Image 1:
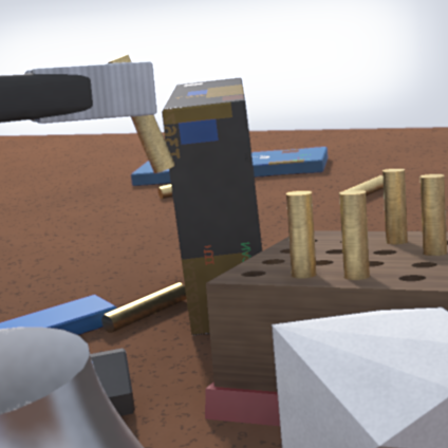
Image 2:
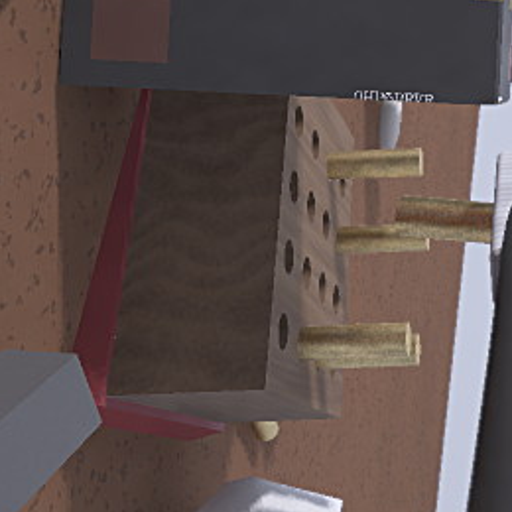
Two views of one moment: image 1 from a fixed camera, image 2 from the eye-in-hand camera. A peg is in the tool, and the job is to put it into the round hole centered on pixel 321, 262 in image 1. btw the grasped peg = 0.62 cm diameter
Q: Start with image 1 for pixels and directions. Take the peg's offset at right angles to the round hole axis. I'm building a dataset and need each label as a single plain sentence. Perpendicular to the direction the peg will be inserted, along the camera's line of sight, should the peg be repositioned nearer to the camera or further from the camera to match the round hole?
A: It should be repositioned nearer to the camera.
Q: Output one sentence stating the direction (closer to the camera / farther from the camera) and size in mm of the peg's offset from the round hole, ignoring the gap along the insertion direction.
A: The peg is 16.3 mm farther from the camera.
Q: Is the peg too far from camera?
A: Yes
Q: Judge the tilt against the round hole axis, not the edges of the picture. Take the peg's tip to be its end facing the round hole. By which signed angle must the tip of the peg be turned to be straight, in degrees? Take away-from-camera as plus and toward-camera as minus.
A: -5°
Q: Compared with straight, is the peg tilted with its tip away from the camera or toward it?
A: It's tilted with its tip away from the camera.
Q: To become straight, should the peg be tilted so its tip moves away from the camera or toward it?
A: It should be tilted so its tip moves toward the camera.
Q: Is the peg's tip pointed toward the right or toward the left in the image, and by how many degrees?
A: Toward the right, 17°
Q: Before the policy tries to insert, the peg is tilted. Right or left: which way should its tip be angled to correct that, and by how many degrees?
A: Left, 17 degrees
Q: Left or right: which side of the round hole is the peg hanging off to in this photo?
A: left
